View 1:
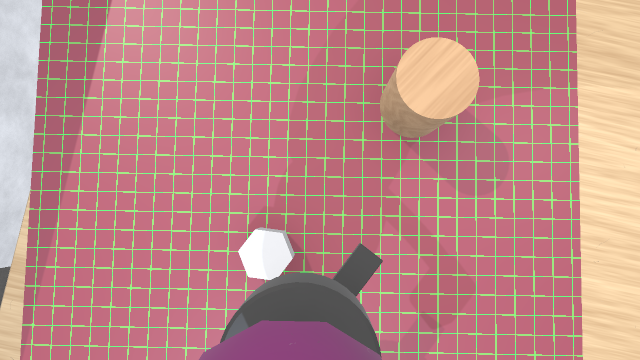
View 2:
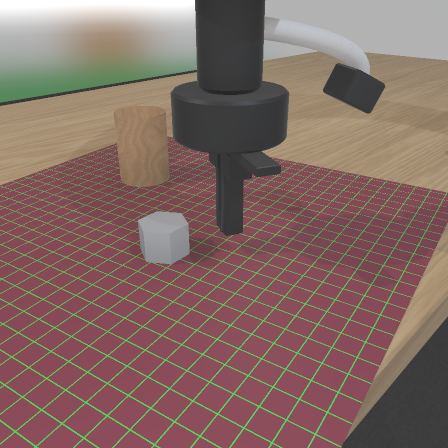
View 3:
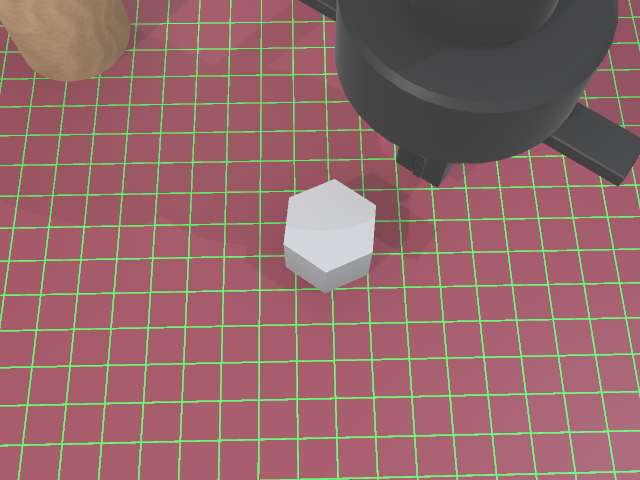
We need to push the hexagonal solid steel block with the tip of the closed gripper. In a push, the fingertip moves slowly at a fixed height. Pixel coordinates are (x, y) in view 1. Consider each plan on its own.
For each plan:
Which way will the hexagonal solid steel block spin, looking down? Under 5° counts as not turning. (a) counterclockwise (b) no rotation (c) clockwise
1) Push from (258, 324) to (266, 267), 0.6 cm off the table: b
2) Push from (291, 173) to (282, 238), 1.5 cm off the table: c
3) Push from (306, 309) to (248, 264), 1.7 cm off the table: c
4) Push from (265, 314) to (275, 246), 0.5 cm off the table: a
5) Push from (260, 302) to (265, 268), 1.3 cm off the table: b
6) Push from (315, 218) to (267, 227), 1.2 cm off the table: a
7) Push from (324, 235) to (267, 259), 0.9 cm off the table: c
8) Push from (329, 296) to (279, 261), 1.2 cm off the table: b
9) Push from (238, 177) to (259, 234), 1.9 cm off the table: b
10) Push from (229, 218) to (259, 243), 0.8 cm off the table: b
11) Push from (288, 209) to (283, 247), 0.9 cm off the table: c
